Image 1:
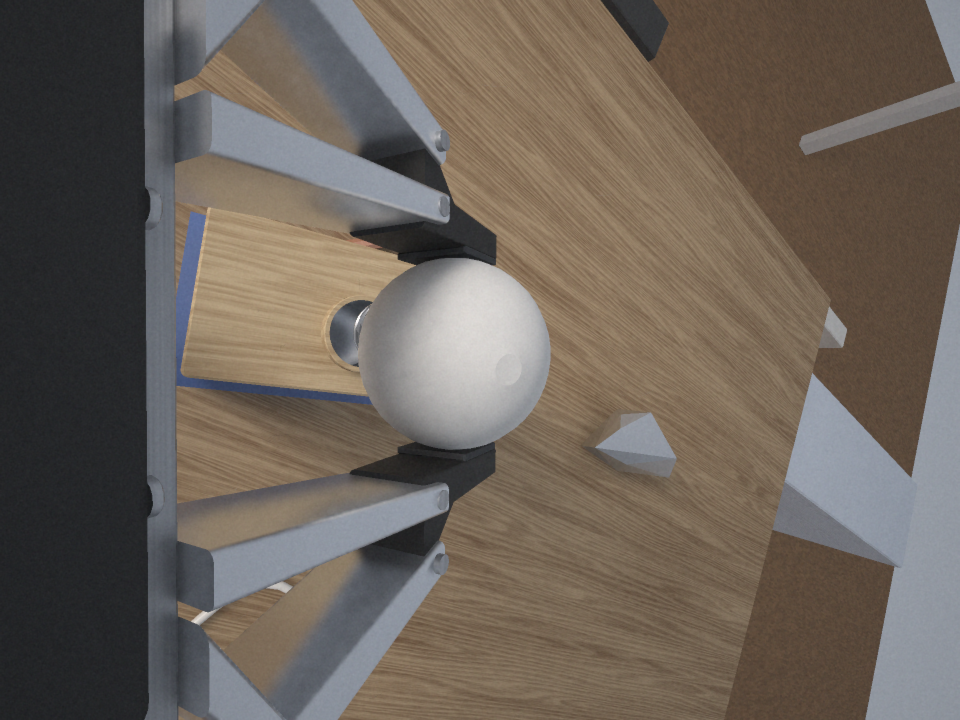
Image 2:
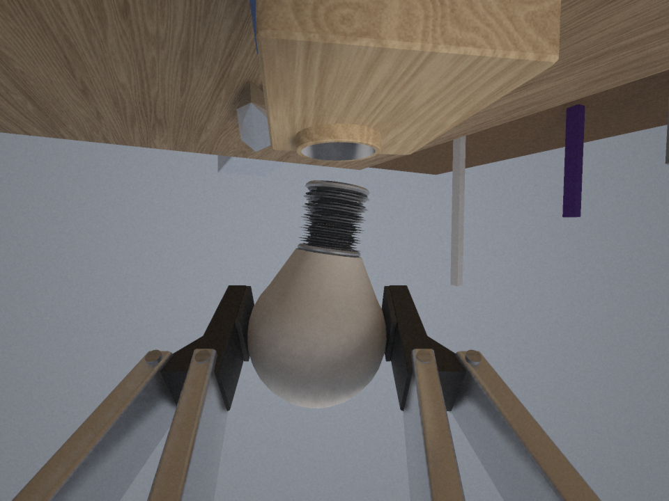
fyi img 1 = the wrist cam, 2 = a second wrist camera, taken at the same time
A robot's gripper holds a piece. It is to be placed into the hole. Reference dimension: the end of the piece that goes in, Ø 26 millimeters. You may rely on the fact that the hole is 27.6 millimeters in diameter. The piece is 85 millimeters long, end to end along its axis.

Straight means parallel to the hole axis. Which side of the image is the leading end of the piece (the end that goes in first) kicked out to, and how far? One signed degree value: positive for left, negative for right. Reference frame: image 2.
-8°

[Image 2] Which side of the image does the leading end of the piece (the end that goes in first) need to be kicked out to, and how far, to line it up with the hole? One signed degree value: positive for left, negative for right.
8°

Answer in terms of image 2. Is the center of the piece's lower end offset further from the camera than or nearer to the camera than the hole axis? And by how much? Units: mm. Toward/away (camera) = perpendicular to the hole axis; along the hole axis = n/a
4 mm further

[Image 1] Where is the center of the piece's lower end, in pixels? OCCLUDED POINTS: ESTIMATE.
[384, 332]

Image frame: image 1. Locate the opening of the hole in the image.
[363, 333]

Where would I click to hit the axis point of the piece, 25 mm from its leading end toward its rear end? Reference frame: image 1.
[409, 340]

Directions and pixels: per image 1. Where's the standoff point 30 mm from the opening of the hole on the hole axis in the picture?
[391, 330]

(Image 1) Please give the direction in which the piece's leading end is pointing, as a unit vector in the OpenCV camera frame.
[-0.51, -0.15, 0.84]

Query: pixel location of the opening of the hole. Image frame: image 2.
[338, 152]

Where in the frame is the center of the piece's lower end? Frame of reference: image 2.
[338, 186]

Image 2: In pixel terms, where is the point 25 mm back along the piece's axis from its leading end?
[329, 250]

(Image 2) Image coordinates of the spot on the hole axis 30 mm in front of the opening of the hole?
[338, 232]

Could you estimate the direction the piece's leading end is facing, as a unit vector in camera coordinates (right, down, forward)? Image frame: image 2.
[0.14, -0.99, -0.04]

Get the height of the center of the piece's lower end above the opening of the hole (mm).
12

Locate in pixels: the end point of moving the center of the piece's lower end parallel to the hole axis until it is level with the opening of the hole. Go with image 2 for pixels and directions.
[338, 155]

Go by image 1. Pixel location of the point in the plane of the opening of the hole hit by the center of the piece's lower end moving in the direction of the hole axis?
[373, 334]

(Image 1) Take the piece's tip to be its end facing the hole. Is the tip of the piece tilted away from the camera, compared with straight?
Yes
